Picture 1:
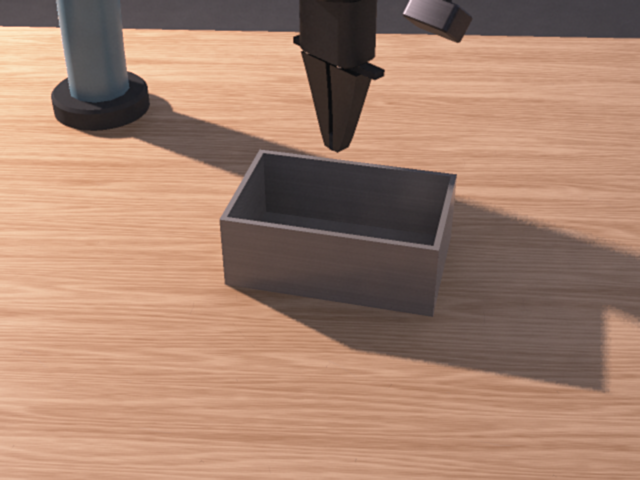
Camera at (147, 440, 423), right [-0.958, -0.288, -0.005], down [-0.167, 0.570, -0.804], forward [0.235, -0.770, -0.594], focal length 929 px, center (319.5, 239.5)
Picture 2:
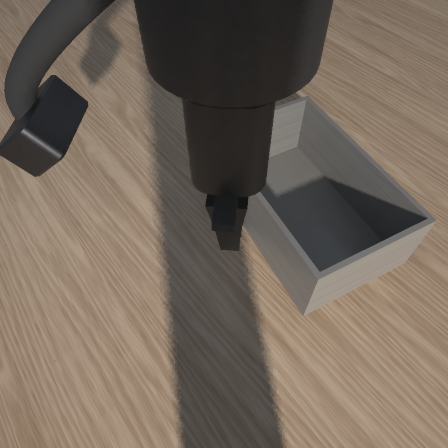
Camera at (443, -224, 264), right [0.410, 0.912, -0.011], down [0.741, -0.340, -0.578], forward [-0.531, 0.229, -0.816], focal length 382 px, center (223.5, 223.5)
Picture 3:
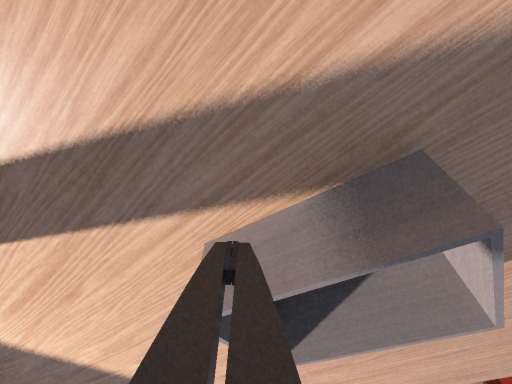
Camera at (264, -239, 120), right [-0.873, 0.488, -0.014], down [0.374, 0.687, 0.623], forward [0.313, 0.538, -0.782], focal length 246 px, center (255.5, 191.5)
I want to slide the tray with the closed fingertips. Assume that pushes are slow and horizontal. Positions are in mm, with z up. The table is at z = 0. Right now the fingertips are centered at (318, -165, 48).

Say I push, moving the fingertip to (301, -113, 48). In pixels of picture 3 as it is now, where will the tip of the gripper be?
(310, 293)

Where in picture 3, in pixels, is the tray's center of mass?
(330, 270)

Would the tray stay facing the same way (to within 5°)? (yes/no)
yes

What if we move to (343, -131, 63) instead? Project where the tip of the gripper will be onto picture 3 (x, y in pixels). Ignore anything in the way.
(226, 324)

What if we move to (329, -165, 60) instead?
(209, 278)

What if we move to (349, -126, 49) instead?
(224, 303)

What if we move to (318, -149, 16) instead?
(252, 221)
